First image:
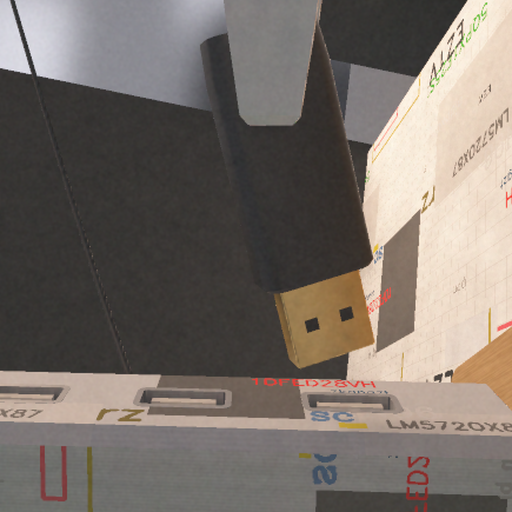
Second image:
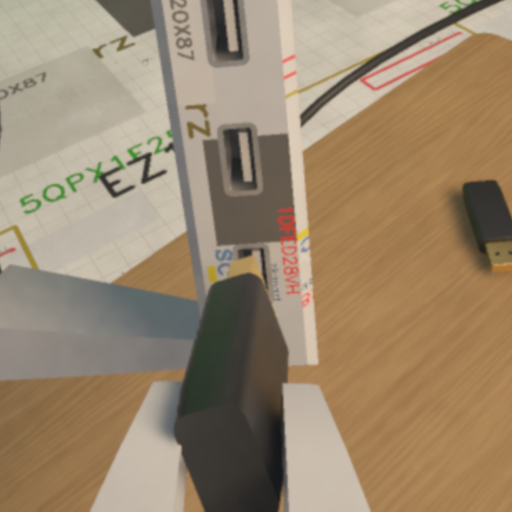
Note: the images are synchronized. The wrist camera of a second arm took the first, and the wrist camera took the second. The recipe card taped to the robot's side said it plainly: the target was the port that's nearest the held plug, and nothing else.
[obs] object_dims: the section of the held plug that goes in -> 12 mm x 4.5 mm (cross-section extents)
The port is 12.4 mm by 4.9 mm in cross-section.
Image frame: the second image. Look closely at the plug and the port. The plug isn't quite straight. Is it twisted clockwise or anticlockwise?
anticlockwise
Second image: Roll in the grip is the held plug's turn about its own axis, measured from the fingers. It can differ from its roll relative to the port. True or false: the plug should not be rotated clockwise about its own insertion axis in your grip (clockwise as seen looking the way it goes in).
False
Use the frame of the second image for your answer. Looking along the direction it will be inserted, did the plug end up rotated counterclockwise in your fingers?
Yes
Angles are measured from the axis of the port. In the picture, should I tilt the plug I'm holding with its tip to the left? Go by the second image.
Yes
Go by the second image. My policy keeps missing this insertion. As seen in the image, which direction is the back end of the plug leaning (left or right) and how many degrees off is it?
Left, 4 degrees
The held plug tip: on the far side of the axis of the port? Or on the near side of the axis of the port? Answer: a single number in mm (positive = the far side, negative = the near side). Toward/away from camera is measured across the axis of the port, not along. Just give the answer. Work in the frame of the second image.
-2.9
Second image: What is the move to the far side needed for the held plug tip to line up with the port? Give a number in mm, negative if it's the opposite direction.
2.9
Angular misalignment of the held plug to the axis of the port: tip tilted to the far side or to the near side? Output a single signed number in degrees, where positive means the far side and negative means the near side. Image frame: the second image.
14
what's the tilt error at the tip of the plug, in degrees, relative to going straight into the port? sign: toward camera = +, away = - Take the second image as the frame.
-14°
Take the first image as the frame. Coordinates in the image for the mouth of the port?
[350, 402]
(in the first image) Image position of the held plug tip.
[332, 352]
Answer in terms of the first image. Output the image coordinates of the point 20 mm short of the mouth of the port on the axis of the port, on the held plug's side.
[355, 267]
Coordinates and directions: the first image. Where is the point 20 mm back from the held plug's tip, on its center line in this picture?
[301, 220]
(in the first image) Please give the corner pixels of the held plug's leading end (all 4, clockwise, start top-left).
[289, 359], [363, 335], [376, 344], [299, 370]
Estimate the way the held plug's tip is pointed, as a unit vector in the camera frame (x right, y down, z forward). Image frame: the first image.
[0.24, 0.96, 0.14]
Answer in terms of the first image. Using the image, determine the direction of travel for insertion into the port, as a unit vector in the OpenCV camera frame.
[-0.01, 0.99, 0.11]
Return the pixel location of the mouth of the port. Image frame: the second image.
[253, 275]
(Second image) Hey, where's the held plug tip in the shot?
[253, 289]
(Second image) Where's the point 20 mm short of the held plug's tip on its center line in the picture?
[244, 347]
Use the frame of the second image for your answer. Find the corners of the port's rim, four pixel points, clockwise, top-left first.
[237, 248], [263, 247], [269, 300], [243, 302]
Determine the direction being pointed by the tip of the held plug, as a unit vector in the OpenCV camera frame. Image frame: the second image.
[0.09, -0.19, 0.98]
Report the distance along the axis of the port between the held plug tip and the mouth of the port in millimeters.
7.4 mm
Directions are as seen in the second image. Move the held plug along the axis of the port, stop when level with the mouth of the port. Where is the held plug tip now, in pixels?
[253, 262]
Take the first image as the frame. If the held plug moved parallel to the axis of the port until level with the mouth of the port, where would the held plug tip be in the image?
[330, 400]
